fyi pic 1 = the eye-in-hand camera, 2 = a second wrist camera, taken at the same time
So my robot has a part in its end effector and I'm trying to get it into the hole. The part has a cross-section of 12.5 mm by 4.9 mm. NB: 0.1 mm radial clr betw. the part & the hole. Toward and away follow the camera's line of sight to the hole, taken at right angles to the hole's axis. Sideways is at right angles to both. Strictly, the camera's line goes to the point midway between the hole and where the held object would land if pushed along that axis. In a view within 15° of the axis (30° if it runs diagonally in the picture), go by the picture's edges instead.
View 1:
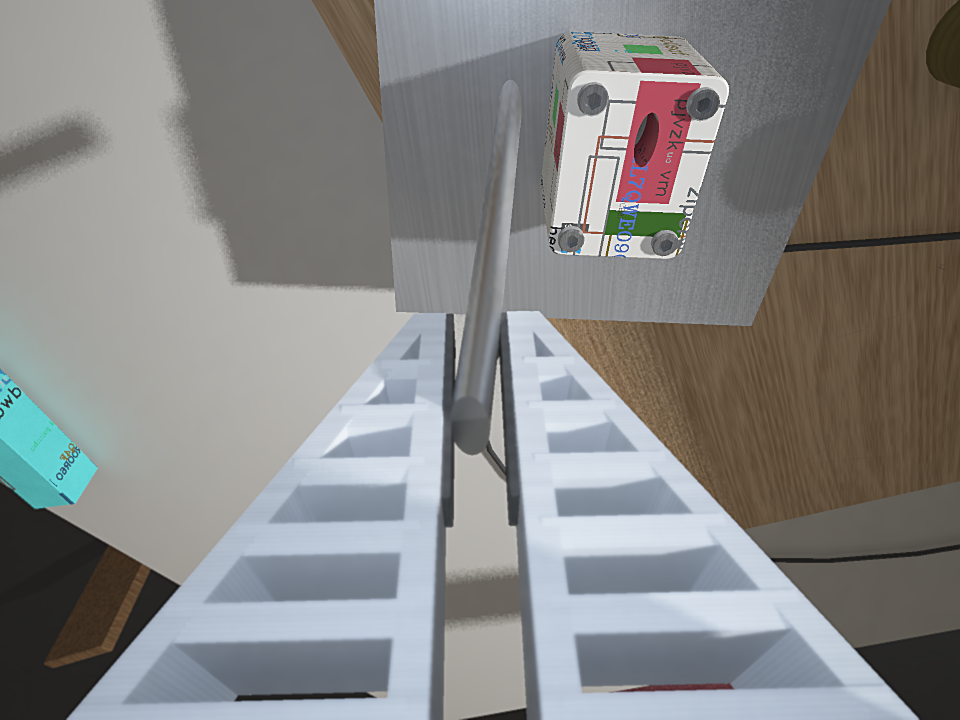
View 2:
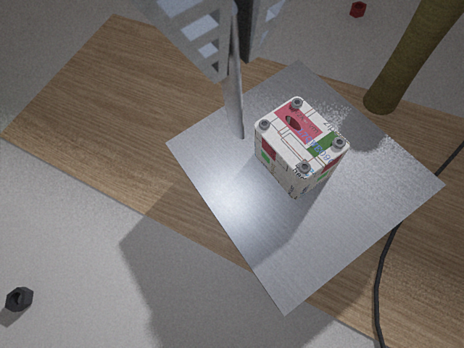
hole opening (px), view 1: [646, 140]
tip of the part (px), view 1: [509, 110]
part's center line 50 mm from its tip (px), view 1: [489, 270]
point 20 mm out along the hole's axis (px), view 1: [665, 177]
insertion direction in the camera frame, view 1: [0.02, -0.66, 0.75]
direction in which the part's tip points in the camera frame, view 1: [0.09, -0.76, 0.64]
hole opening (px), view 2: [292, 122]
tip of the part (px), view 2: [236, 130]
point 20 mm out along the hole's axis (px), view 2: [297, 100]
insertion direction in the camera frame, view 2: [0.10, 0.40, 0.91]
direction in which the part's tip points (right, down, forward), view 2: [0.07, 0.24, 0.97]
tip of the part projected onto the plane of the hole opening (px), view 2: [238, 141]
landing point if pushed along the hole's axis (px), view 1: [508, 92]

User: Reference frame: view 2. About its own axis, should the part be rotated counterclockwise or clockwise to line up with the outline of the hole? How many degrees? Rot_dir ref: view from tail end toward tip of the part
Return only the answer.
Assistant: clockwise, 3 deg

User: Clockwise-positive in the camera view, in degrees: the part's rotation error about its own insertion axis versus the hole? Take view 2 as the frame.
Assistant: -3°

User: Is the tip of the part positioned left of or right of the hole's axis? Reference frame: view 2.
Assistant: left

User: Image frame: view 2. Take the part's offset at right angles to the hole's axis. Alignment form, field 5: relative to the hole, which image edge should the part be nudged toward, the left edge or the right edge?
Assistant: Right edge

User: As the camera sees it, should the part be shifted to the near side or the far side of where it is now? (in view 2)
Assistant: the far side

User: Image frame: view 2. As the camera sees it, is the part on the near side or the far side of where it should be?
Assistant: the near side

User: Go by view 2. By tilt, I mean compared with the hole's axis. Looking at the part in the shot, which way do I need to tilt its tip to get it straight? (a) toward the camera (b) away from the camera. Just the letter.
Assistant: a

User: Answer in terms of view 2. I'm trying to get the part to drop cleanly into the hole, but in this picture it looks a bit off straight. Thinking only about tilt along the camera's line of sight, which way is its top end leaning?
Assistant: Toward the camera

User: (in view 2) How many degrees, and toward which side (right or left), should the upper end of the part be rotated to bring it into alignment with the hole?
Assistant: 2° to the left

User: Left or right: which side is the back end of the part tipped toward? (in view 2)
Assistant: Right

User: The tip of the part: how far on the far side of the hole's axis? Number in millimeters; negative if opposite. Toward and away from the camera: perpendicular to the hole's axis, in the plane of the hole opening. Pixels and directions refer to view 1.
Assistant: -22.4
